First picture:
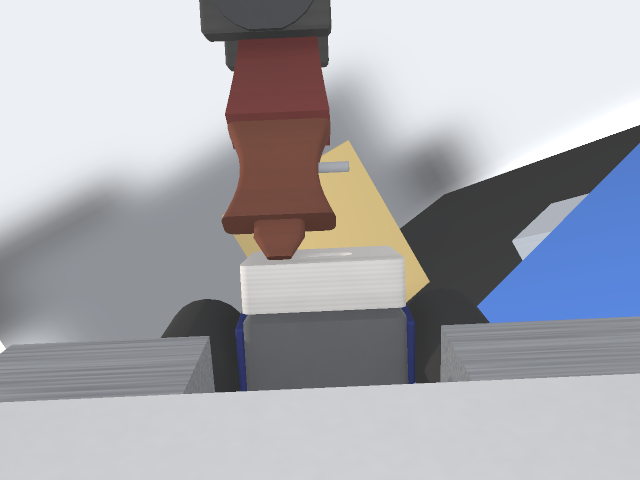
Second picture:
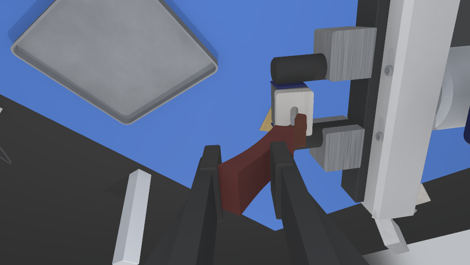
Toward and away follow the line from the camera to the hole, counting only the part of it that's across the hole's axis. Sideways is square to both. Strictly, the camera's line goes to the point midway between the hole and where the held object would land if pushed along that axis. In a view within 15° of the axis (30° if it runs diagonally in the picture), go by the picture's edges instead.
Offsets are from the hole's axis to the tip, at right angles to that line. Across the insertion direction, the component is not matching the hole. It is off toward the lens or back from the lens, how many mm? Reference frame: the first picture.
Toward the lens, 5.2 mm.
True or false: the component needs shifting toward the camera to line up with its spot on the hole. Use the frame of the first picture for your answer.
False
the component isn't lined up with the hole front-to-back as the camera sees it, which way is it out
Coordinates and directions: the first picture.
forward, toward the camera
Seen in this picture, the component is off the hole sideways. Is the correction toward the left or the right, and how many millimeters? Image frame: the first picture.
Toward the right, 6.1 mm
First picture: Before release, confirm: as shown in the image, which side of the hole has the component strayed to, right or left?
Left
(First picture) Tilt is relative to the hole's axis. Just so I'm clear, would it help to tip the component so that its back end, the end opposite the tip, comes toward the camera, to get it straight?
Yes
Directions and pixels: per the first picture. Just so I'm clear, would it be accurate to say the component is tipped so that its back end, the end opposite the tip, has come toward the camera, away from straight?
No
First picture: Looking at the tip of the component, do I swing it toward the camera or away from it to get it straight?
Away
